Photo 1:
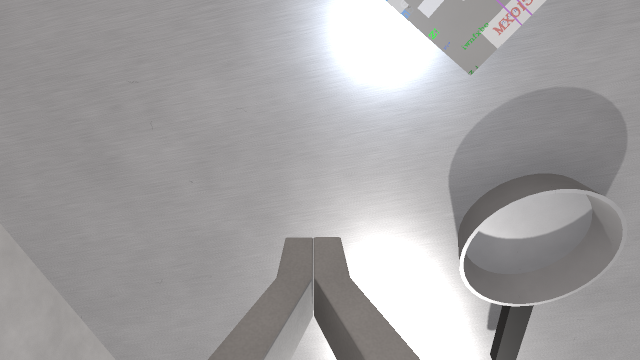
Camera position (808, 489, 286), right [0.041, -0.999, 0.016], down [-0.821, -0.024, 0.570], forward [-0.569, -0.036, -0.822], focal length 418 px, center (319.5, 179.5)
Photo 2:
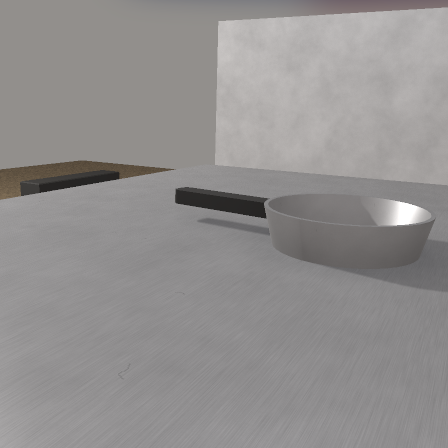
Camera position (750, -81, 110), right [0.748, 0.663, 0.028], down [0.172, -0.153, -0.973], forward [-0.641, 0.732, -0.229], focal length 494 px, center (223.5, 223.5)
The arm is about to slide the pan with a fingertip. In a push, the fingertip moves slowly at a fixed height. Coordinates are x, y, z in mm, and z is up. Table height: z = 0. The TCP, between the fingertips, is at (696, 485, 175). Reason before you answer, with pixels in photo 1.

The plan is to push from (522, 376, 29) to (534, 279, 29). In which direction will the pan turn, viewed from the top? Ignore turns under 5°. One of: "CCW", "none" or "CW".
Center of mass: (527, 244)
Path: (426, 280) to (536, 273)
Looking along the push, its line passes 19 mm right of the center of mass.
Pushing on the right turns it counterclockwise.
Answer: CCW
